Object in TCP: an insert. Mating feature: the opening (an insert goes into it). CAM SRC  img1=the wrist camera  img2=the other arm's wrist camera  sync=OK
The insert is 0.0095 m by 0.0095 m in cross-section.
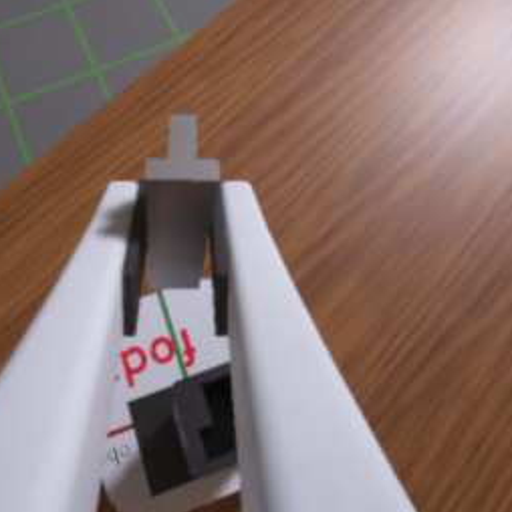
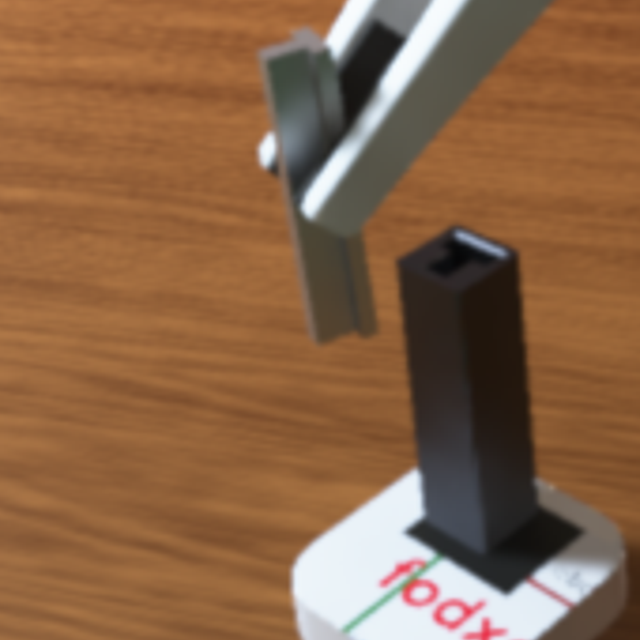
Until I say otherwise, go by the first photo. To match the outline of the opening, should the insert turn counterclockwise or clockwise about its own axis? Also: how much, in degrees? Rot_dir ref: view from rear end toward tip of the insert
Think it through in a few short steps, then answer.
Across its tip, its midline runs from (150, 264) to (198, 264)
Matched to the opening, that would run from (151, 272) to (197, 257)
So it's rolled about 19° clockwise
Answer: counterclockwise, 19 deg

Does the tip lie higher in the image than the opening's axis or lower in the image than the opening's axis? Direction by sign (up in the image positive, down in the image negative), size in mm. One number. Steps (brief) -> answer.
Tip at (174, 264), opening at (225, 413)
Gap along the axis ≈ 0.4 mm
Pushed straight in, it lands at (174, 265)
Its miss has a component of 147.8 px up in the image
Scale that way ≈ 5.75 px/mm
Offset = 147.8 / 5.75 = 25.7 mm
Answer: 25.7

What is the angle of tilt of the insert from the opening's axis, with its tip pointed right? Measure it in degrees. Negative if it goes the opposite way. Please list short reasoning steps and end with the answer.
Tip at (174, 264)
50 mm back along its center line: (182, 146)
If it were straight, that would be at (173, 159)
The difference has a component of 8.7 px right
At about 7.66 px/mm, that's 8.7 / 7.66 = 1.1 mm
Its rear end leans asin(1.1 / 50) = 1° that way, so its tip points left
Answer: -1

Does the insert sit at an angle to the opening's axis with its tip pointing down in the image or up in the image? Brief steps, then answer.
Tip at (174, 264)
50 mm back along its center line: (182, 146)
If it were straight, that would be at (173, 159)
The difference has a component of 13.3 px up in the image
At about 7.03 px/mm, that's 13.3 / 7.03 = 1.9 mm
Its rear end leans asin(1.9 / 50) = 2° that way, so its tip points down in the image
Answer: down
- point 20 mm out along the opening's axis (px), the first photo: (234, 403)
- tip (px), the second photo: (340, 330)
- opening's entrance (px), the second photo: (457, 256)
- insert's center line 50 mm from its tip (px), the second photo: (291, 47)
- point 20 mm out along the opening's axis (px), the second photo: (447, 152)
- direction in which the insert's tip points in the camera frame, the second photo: [0.13, 0.93, 0.36]
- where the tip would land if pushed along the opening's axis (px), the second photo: (340, 332)

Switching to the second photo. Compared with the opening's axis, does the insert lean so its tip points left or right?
right

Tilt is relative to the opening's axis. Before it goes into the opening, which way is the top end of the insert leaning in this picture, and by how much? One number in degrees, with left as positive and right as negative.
3°
